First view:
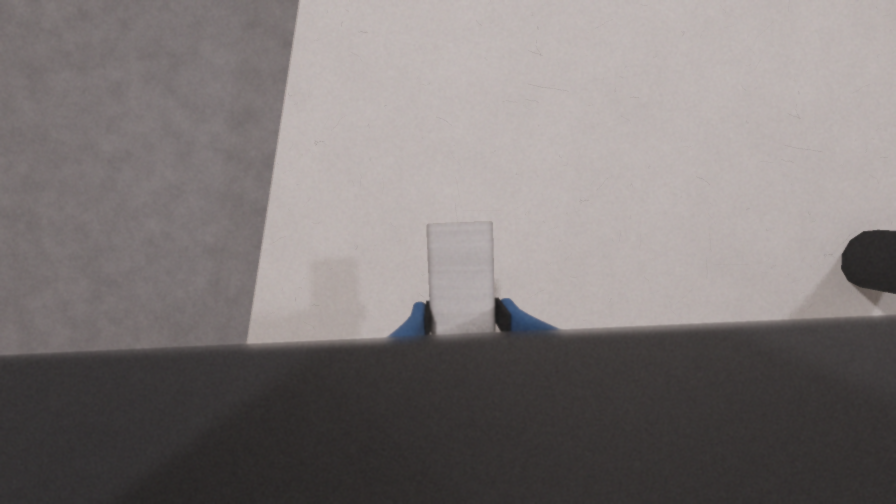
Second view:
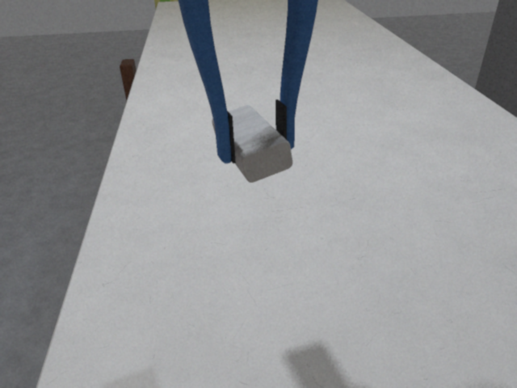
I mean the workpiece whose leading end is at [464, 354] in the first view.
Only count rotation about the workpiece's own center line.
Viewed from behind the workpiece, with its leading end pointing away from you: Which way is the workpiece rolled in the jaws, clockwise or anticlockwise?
clockwise

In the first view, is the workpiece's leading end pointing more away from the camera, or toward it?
away

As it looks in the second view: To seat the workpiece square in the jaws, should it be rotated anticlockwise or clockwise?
clockwise
